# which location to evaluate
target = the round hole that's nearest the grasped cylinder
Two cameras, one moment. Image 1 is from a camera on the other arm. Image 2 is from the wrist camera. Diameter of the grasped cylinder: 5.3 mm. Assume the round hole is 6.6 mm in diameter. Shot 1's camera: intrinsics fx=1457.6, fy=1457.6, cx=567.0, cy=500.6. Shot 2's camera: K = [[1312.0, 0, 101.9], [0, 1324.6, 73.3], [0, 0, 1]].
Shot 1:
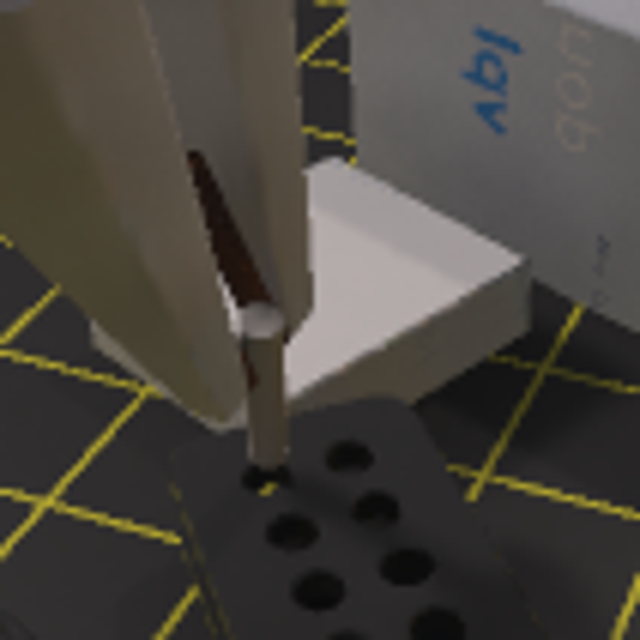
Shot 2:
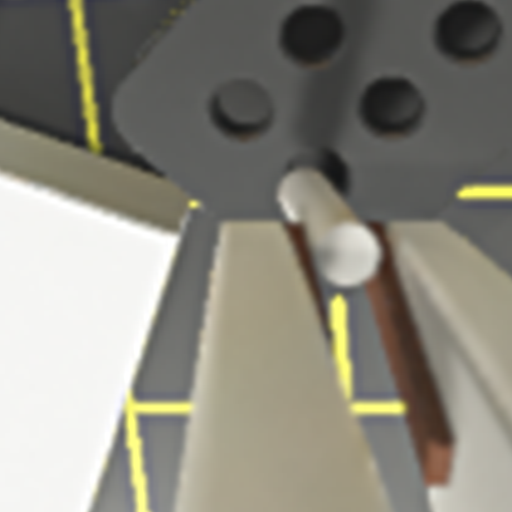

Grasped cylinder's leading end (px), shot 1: (268, 451)
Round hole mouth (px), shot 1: (269, 477)
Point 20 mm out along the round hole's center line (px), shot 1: (254, 358)
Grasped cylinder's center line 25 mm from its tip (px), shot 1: (261, 336)
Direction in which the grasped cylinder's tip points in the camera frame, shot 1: [-0.14, 0.53, 0.84]
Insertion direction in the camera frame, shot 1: [-0.04, 0.74, 0.68]
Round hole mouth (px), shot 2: (319, 177)
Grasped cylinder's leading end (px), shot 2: (304, 193)
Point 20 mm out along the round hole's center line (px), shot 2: (305, 253)
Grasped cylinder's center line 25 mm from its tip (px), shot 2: (341, 246)
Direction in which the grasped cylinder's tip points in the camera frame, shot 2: [0.02, -0.10, 0.99]
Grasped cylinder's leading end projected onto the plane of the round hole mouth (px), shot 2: (307, 182)
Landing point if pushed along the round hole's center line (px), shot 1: (270, 469)

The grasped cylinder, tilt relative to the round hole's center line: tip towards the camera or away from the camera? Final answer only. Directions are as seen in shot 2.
Away

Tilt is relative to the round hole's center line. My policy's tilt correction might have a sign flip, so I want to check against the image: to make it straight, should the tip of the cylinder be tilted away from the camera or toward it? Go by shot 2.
The tip should be tilted toward the camera.

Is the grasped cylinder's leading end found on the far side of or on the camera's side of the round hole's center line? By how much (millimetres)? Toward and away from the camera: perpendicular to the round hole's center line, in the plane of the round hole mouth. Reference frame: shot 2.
Far side, 0.8 mm

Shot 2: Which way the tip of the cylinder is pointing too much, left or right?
It points too much to the left.

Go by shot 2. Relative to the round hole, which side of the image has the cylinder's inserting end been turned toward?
Left
